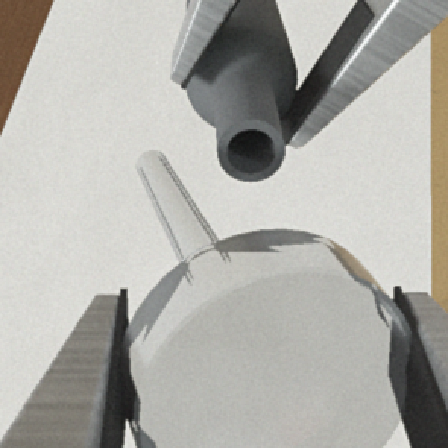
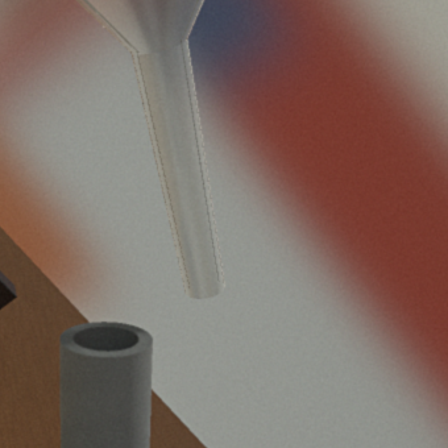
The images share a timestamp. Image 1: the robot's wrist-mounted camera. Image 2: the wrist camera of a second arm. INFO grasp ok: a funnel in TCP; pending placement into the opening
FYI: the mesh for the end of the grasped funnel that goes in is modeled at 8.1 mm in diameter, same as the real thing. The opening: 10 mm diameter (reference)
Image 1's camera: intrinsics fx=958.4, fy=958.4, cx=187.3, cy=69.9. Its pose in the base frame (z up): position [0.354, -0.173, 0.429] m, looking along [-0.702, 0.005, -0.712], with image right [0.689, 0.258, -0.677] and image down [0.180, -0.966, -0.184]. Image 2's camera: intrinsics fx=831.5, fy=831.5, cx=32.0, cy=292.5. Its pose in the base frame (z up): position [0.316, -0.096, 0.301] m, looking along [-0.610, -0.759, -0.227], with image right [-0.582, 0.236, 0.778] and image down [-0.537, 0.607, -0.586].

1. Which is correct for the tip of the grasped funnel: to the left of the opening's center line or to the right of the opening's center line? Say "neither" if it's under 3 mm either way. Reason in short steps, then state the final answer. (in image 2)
Tip at (205, 288), opening at (106, 338)
Gap along the axis ≈ 3.9 mm
Pushed straight in, it lands at (203, 311)
Its miss has a component of 96.6 px right
Scale that way ≈ 6.37 px/mm
Offset = 96.6 / 6.37 = 15.2 mm
Answer: Right

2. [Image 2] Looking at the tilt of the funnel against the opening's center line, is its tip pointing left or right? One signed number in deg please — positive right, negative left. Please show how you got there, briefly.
Tip at (205, 288)
30 mm back along its center line: (171, 112)
If it were straight, that would be at (214, 101)
The difference has a component of 43.8 px left
At about 6.8 px/mm, that's 43.8 / 6.8 = 6.4 mm
Its tail end leans asin(6.4 / 30) = 12° that way, so its tip points right
Answer: 12

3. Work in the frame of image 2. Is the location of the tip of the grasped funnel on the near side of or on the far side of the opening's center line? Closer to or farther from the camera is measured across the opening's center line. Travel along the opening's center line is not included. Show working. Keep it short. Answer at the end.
Image 2: tip at (205, 288), opening at (106, 338)
Image 1: tip at (151, 164), opening at (251, 151)
Let g be the gap along the axis, d the offset away from image 2's camera, and s the offset to the right in image 2
s ≈ 15.2 mm
In image 2 it looks 8.4 mm out along the axis: 0.93 g + 0.38 d - 0.02 s = 8.4
In image 1 it looks -20.3 mm across the axis (right is positive): -0.73 d - 0.68 s = -20.3
Solving: g = 3.8 mm, d = 13.6 mm
Answer: Far side

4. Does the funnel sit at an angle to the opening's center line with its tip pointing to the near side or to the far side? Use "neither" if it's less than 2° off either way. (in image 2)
Far side
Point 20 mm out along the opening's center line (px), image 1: (257, 196)
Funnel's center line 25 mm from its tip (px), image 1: (183, 223)
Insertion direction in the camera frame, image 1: [0.00, -0.33, 0.94]
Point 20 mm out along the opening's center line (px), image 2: (107, 210)
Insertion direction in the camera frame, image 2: [0.02, 0.94, 0.33]
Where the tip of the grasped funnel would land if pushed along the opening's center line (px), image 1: (152, 156)
